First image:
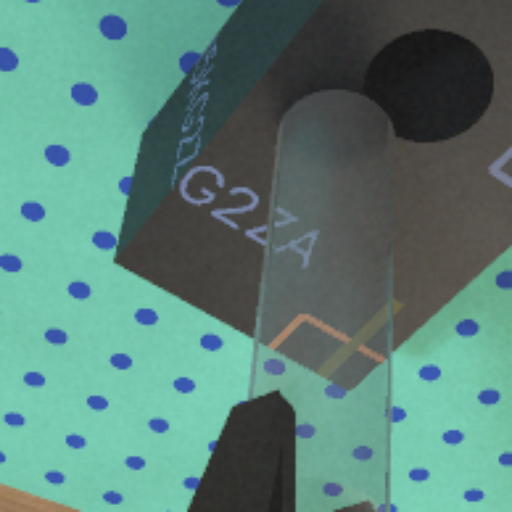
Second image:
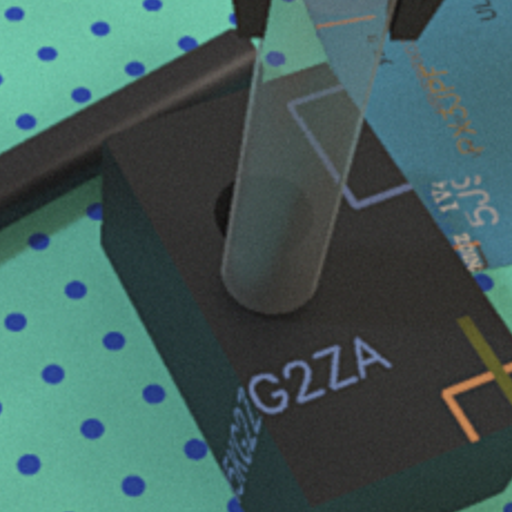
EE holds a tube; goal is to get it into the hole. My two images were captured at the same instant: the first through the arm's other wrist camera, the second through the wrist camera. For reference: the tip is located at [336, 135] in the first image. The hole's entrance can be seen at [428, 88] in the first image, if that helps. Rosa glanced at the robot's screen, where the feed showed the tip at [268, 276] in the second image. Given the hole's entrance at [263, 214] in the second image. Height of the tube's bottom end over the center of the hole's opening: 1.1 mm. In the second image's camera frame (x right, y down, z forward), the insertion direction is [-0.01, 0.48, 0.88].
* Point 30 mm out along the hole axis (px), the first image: [431, 263]
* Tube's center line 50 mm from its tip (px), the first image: [315, 463]
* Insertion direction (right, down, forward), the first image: [0.07, -0.75, 0.66]
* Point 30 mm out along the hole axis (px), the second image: [292, 71]
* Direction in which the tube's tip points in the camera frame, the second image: [-0.01, 0.48, 0.88]
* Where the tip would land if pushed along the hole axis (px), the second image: [267, 281]
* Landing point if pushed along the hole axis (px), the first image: [336, 130]

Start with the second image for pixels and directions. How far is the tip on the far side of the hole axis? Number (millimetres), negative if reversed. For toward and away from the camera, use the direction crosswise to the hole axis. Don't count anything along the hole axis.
-11.3

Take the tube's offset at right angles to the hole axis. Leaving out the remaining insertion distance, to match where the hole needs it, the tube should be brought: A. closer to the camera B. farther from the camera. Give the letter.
B

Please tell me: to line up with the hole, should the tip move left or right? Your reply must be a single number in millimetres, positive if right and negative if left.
-2.5

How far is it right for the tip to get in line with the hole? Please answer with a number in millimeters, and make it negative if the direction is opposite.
-2.5

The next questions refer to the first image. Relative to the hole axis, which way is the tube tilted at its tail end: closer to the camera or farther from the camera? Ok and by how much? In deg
0.0°
